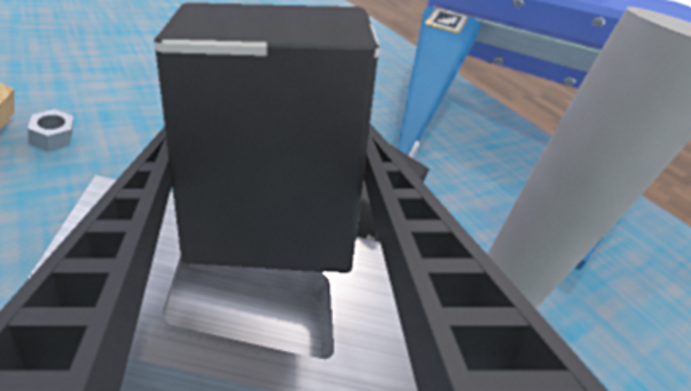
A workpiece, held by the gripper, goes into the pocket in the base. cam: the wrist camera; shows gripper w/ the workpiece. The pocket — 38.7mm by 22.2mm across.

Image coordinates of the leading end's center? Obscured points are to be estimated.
(268, 232)

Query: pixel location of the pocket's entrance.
(253, 295)

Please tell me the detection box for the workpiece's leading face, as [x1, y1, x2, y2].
[181, 198, 351, 274]

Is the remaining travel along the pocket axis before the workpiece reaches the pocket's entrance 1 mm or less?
No

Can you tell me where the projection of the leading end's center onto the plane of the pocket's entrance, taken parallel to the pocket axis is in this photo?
(253, 279)

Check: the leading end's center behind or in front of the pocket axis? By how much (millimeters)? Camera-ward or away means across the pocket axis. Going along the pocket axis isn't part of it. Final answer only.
Behind, 4 mm

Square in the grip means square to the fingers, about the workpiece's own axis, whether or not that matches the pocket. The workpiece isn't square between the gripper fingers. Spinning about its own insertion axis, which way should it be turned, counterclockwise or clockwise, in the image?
counterclockwise

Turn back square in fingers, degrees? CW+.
-4°

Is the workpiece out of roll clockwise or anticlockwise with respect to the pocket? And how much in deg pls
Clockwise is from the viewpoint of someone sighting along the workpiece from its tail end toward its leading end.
0°

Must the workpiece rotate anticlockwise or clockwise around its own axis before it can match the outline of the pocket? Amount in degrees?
0°
